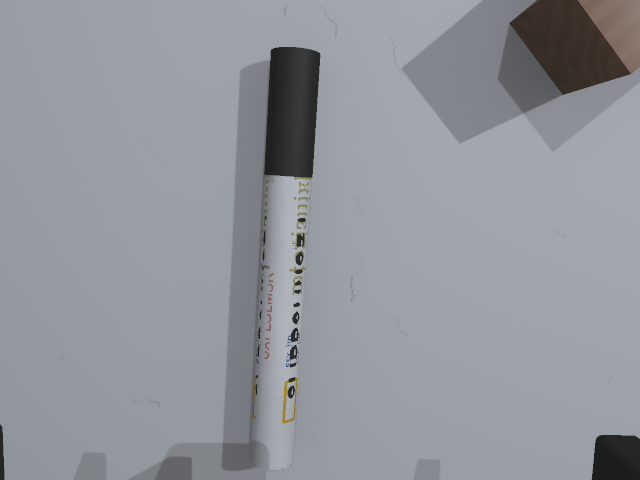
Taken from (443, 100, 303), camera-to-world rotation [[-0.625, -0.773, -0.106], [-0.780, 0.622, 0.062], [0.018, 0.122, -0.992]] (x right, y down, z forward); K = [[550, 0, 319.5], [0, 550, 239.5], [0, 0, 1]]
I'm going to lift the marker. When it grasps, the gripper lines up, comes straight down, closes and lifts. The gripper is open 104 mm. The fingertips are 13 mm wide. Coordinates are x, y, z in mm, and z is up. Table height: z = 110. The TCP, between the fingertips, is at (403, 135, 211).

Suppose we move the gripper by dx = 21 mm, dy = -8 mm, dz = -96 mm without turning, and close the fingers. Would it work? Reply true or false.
true

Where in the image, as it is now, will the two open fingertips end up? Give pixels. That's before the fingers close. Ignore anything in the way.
(132, 259) and (434, 268)
